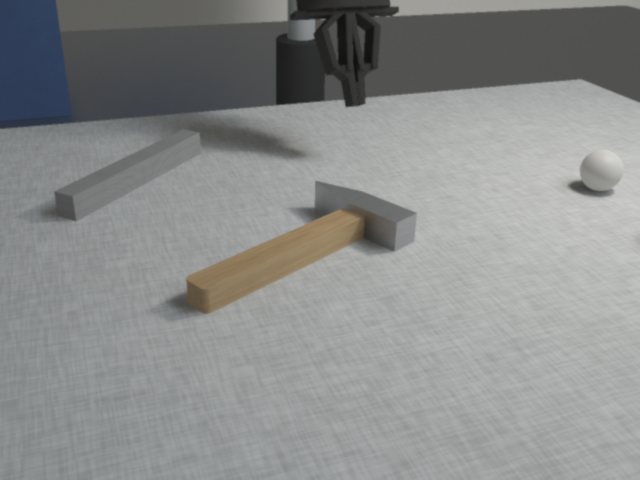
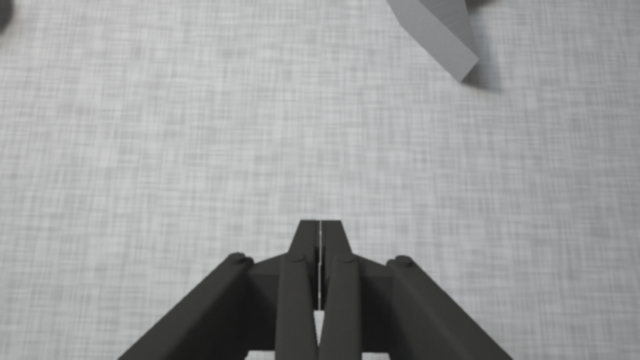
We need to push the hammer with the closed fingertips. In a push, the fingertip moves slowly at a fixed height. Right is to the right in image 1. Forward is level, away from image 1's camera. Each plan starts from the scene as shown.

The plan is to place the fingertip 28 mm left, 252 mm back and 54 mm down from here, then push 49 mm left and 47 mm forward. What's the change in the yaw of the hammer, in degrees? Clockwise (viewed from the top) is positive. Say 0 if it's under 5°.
36

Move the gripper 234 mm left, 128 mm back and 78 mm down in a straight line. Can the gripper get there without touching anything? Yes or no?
No

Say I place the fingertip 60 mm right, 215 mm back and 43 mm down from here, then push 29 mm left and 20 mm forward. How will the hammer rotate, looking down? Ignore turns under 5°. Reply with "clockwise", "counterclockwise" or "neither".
neither

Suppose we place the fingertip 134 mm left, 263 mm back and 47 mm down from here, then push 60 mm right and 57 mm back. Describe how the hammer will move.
It slides, and turns counterclockwise by about 25° (seen from above).

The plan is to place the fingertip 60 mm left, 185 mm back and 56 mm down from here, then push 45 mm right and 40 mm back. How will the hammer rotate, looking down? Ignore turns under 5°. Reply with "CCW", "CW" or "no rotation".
CCW

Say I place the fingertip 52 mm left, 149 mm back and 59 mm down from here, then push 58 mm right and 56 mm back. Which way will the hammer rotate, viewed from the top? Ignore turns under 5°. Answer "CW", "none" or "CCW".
CCW
